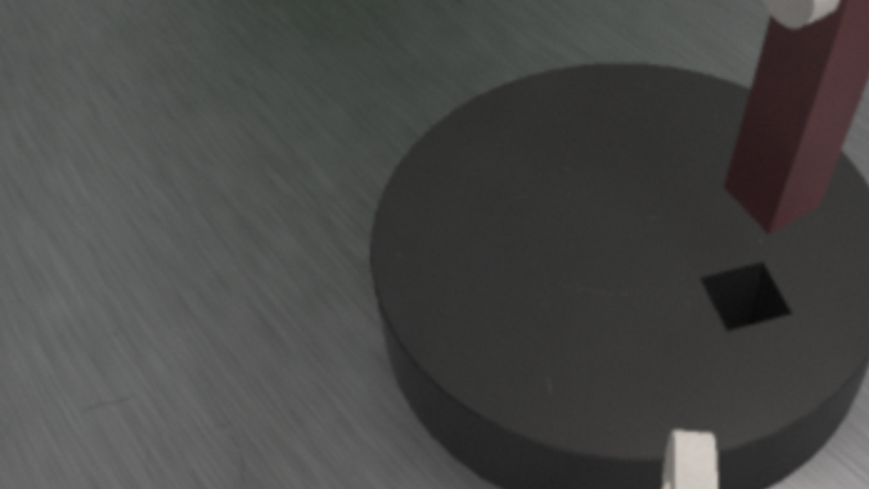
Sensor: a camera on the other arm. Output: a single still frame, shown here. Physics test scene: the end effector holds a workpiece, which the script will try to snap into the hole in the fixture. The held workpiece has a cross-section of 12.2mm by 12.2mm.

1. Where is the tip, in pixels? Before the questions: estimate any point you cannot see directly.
[771, 198]

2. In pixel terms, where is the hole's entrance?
[745, 295]

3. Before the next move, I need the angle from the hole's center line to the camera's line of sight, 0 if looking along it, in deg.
39.6

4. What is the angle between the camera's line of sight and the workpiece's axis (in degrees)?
41.3

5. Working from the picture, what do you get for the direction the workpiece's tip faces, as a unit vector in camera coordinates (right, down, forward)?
[-0.08, 0.62, 0.78]

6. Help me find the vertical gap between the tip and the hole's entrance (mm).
25

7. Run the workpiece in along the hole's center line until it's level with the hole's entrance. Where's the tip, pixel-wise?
[751, 286]

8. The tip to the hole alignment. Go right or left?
left

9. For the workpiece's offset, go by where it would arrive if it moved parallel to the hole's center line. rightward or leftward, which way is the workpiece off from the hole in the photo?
rightward

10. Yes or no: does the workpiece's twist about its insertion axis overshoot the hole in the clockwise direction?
No

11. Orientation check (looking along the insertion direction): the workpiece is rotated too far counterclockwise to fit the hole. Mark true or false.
True

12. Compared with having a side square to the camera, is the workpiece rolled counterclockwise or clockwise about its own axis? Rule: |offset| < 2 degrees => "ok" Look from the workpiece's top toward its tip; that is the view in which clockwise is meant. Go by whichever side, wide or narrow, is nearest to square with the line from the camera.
clockwise

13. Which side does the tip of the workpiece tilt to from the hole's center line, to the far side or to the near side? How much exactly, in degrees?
3.9 degrees to the far side

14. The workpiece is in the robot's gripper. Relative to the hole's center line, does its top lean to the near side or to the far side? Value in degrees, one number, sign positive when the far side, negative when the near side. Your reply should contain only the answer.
-3.9

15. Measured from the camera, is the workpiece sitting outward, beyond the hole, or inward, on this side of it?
Outward

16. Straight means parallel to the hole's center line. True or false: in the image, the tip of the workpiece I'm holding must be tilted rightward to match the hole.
True

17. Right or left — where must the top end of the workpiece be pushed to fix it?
It must be pushed to the left.
